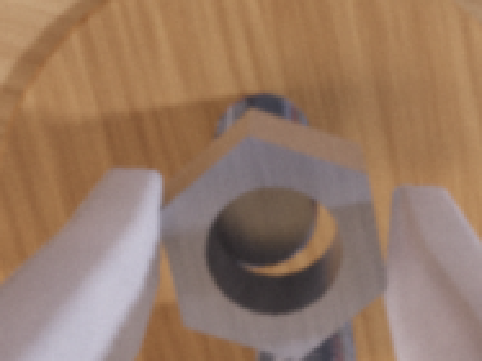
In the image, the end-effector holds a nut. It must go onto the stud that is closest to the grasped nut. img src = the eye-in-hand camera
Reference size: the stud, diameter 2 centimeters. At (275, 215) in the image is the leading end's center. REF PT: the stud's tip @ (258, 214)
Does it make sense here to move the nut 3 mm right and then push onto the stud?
No. That move goes the wrong way. Shift the nut 3 mm left. Then guide it straight on.
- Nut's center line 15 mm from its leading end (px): (274, 247)
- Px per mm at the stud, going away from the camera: 5.8
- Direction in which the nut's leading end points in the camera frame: [-0.01, -0.34, 0.94]
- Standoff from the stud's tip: 0 mm
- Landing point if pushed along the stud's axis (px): (275, 215)
